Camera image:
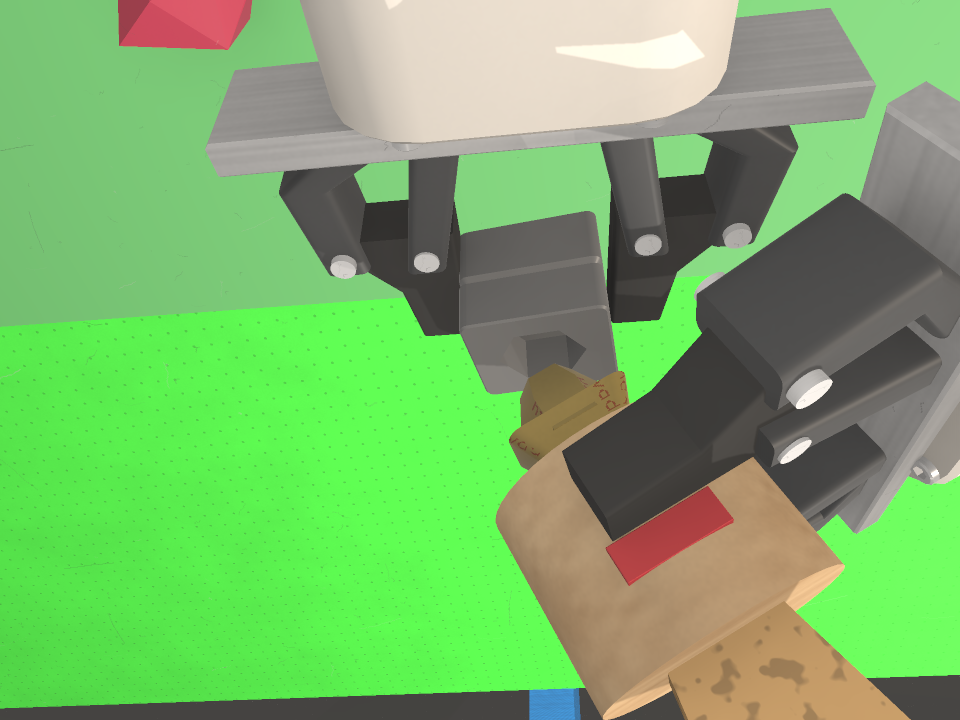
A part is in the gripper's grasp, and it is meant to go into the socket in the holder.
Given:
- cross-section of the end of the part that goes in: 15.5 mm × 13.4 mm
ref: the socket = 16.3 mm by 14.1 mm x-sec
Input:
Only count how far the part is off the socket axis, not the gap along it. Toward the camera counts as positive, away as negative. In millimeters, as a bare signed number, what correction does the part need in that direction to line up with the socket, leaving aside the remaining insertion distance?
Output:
-5
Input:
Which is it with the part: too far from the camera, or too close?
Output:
Too close to the camera, 5 mm.
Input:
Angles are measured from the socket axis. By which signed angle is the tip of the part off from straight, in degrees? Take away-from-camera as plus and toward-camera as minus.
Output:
+2°
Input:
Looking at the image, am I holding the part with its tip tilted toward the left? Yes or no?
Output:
Yes
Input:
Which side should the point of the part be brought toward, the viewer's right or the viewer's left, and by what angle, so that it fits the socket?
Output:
The viewer's right, 26°
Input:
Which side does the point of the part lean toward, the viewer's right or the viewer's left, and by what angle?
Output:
The viewer's left, 26°
